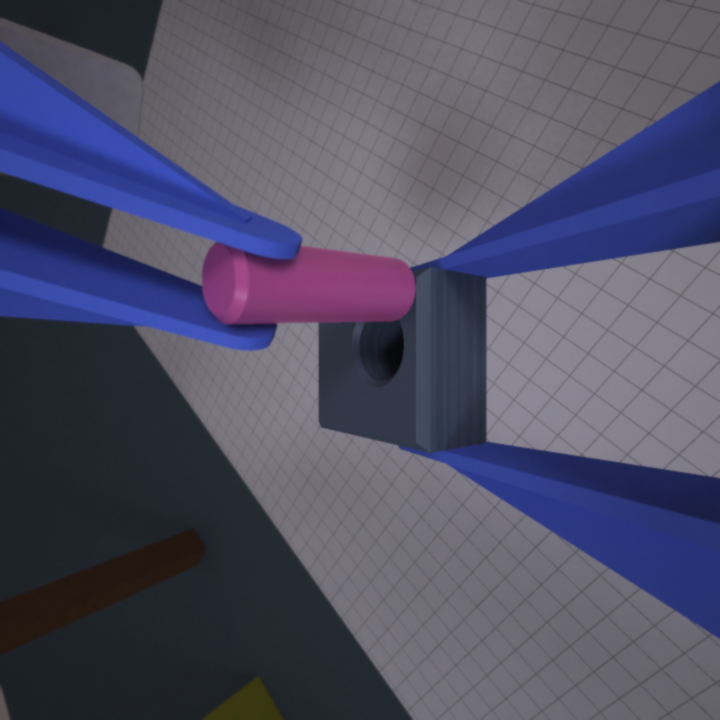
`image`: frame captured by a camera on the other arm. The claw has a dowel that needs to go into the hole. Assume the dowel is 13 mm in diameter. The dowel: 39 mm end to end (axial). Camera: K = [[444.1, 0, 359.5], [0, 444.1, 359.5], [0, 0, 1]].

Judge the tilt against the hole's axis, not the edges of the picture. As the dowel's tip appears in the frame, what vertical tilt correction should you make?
Tip tilted down
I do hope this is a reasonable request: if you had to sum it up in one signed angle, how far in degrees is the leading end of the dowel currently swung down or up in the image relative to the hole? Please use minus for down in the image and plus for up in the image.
+3.2°
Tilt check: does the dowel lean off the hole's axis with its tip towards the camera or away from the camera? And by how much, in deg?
8.3° away
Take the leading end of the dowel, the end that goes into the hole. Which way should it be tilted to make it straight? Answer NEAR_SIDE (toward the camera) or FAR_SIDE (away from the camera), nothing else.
NEAR_SIDE
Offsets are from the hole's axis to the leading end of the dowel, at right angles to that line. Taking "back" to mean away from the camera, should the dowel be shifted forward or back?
back
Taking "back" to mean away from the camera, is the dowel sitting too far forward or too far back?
too far forward
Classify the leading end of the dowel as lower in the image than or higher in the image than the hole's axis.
higher
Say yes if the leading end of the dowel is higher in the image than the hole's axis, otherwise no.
yes
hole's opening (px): (375, 345)
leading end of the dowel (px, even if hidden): (394, 290)
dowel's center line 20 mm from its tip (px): (320, 285)
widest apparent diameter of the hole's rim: 71 px
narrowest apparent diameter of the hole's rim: 44 px
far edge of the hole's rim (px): (355, 342)
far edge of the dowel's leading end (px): (376, 290)
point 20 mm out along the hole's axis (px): (296, 343)
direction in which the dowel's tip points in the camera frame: [0.71, -0.07, 0.70]
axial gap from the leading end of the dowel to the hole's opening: 1 mm
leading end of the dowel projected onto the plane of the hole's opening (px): (398, 290)
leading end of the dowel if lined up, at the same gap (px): (372, 345)
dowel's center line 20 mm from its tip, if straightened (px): (311, 279)
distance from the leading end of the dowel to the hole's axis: 14 mm
